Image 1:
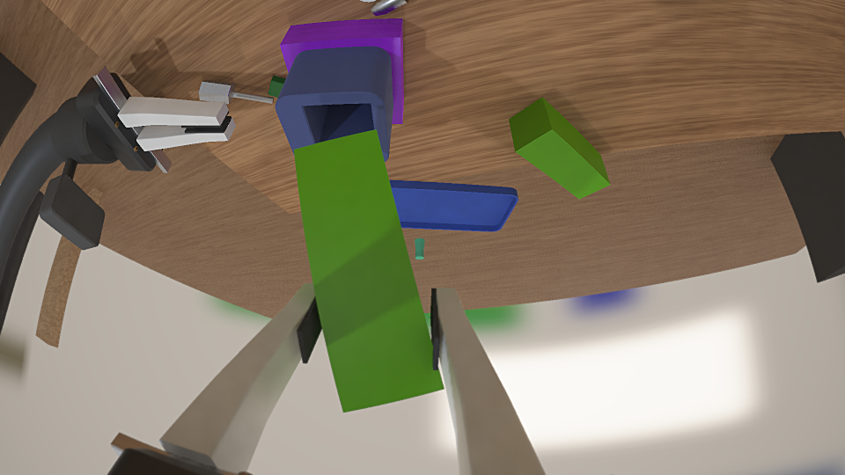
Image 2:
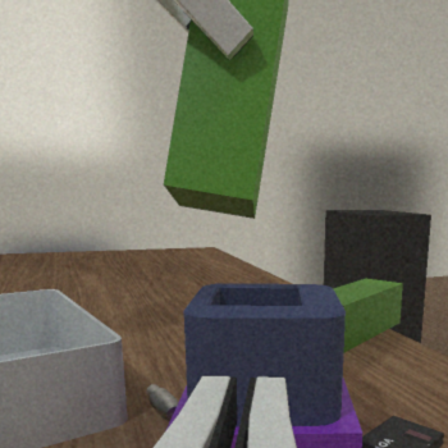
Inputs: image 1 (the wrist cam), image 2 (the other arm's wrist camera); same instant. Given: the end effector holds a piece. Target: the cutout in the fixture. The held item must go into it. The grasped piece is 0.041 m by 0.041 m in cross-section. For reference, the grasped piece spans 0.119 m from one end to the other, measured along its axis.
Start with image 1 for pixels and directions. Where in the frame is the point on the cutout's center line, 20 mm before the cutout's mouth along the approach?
(336, 152)

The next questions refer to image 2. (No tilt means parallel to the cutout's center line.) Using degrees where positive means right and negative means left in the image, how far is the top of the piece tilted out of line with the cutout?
9.7°

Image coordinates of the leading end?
(213, 203)

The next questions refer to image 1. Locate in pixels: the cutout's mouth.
(341, 129)

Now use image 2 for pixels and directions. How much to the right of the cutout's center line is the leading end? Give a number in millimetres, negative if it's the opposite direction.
-21.5

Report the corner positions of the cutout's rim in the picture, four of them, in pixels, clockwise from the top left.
(219, 286), (298, 286), (302, 305), (208, 304)

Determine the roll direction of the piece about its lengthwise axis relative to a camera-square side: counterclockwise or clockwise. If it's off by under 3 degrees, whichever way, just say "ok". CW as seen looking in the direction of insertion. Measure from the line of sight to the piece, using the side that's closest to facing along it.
clockwise

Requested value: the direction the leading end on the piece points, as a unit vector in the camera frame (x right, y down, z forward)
[-0.15, 0.99, -0.04]

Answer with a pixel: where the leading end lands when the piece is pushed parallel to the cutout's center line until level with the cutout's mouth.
(215, 290)

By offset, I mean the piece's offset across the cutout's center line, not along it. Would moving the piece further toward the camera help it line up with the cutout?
Yes

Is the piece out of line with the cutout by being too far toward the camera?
No

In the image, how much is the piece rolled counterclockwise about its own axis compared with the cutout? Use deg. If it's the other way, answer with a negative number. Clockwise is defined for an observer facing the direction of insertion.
0.0

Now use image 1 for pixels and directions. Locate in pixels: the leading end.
(341, 160)

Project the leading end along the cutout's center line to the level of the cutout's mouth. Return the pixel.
(352, 103)

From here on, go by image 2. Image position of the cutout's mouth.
(257, 294)

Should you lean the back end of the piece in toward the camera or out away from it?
toward

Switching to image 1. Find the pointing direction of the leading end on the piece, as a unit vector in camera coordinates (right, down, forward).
[-0.26, -0.93, 0.28]

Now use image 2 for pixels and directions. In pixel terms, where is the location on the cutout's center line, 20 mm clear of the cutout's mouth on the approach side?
(257, 255)

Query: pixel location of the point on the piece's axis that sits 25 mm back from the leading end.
(221, 154)
